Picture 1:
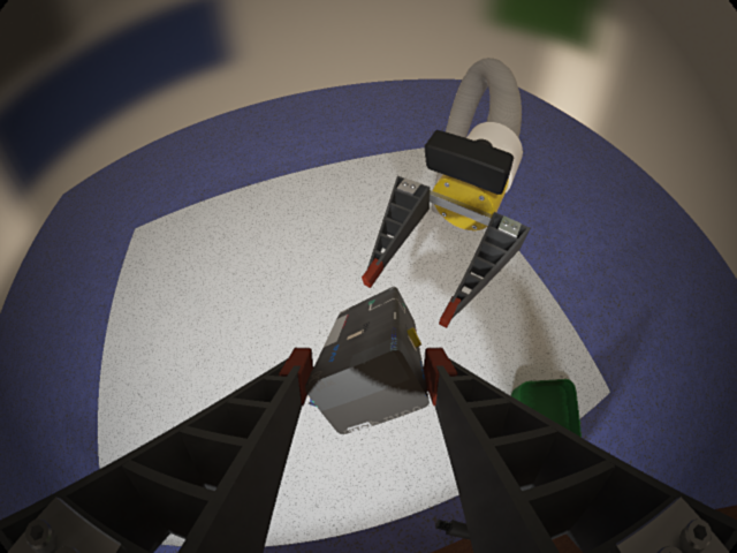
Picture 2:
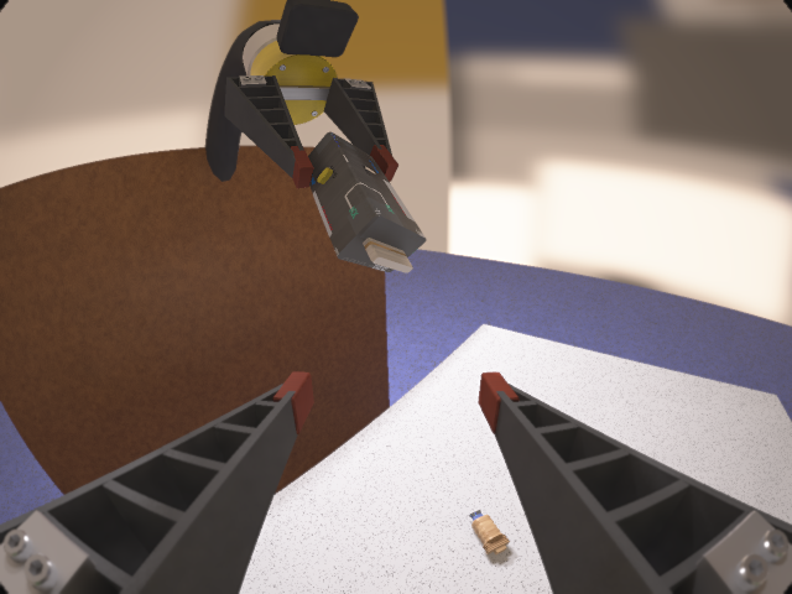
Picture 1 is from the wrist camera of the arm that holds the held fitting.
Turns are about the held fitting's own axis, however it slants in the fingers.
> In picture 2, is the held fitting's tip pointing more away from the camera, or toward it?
Toward
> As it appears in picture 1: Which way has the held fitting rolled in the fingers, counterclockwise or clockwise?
Counterclockwise
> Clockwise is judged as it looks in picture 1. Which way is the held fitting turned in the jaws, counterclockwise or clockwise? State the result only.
Counterclockwise
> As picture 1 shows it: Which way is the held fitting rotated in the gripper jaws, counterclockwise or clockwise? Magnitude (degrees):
28.3 degrees counterclockwise
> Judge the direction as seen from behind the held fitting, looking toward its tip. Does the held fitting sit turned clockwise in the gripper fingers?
No
